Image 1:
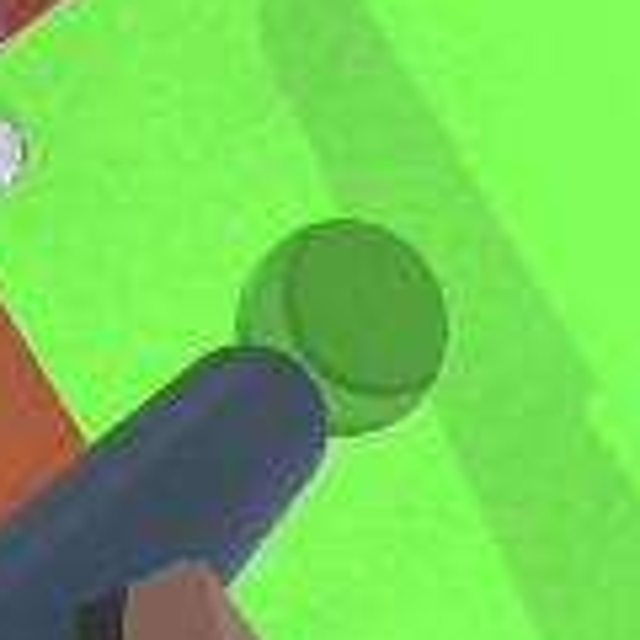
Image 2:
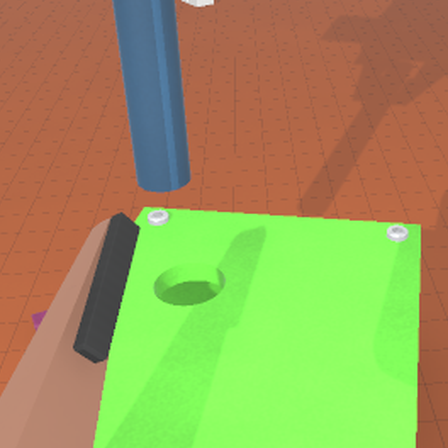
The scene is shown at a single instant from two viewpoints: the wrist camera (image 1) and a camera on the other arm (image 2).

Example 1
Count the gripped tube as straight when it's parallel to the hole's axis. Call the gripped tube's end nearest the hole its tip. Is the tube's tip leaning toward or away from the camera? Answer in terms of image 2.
It's leaning away from the camera.

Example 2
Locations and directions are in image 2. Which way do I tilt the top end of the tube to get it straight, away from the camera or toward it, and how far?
Away from the camera, 1.6 degrees

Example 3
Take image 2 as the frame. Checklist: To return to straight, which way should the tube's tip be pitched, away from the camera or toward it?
The tip should be pitched 1.6° toward the camera.

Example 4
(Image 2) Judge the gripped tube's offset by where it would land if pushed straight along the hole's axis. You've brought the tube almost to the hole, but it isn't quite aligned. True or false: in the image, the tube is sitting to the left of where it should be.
True

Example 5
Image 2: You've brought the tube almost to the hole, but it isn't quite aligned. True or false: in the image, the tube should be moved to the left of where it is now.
False

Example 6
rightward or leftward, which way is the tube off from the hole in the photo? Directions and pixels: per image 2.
leftward
